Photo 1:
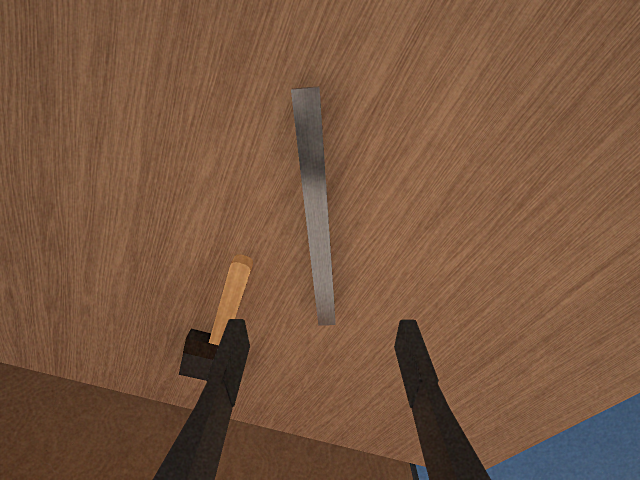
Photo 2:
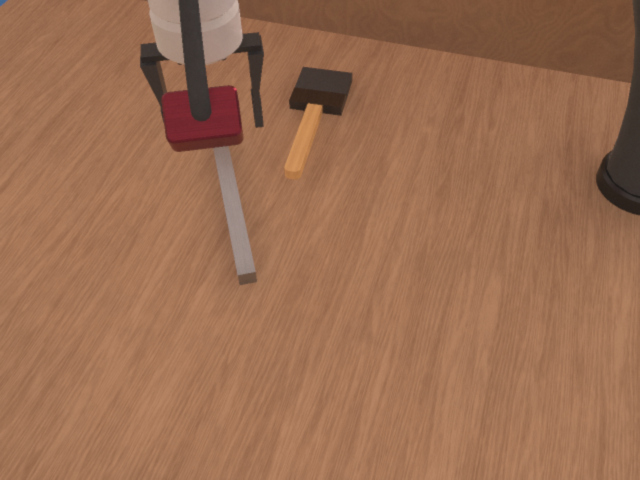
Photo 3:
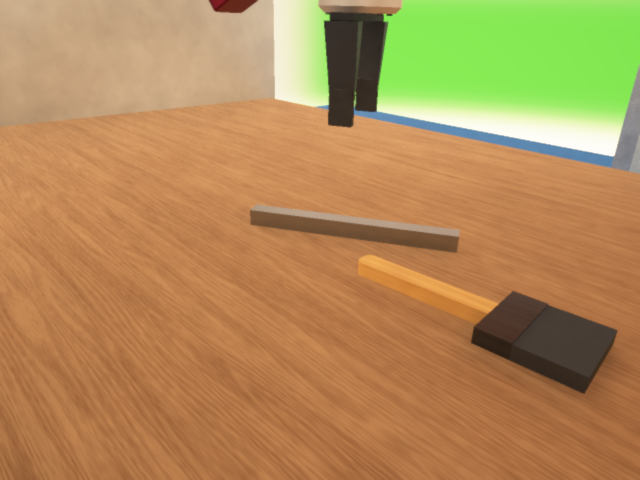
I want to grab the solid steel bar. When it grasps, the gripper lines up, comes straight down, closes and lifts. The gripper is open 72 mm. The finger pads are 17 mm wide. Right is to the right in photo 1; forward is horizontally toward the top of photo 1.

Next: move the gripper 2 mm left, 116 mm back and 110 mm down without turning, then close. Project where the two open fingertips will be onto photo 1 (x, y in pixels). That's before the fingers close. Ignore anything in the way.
(285, 323) and (354, 323)

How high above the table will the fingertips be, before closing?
4 mm

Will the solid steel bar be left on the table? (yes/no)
yes

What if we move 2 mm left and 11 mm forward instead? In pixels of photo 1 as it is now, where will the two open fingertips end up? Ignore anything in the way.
(241, 317) and (396, 317)

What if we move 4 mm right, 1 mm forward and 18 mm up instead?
(246, 364) and (414, 365)

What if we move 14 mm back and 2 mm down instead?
(252, 348) and (391, 349)

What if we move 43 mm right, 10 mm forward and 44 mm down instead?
(334, 262) and (454, 262)

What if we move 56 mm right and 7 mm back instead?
(361, 342) and (507, 343)

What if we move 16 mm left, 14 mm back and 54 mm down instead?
(244, 282) and (350, 282)

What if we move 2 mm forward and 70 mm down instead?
(270, 249) and (373, 249)

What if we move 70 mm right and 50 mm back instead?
(380, 392) and (505, 392)
